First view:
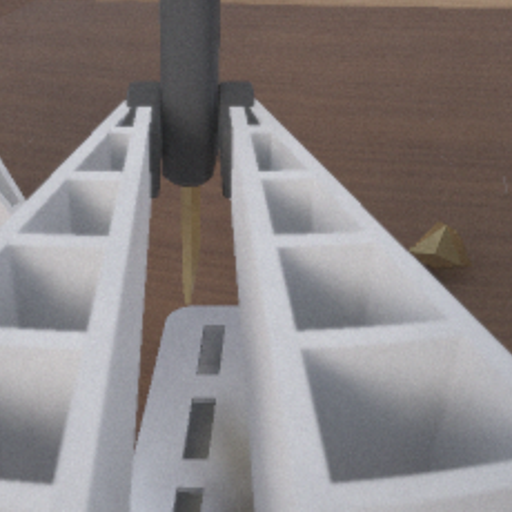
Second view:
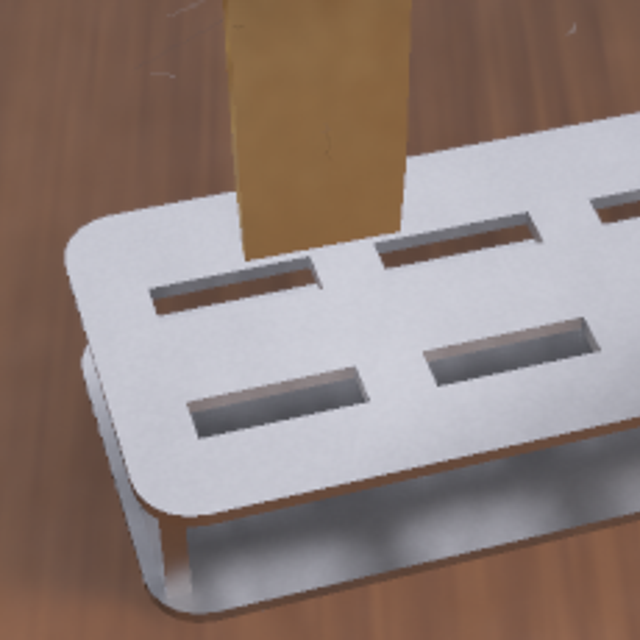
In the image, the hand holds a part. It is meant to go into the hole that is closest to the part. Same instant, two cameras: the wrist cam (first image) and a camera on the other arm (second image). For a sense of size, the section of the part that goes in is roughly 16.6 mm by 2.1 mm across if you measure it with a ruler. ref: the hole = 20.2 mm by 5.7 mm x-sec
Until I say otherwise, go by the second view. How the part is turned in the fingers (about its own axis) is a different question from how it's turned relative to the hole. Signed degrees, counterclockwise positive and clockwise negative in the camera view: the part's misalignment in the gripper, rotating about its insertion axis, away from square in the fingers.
-7.5°

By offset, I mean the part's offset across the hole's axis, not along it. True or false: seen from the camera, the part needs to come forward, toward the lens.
False

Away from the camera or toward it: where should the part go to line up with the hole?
Away from it

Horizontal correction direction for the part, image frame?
left

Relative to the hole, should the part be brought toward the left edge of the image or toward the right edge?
It should be brought toward the left edge.

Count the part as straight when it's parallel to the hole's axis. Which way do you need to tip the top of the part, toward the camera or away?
toward

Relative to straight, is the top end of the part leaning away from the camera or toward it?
It leans 4.4 degrees away from the camera.
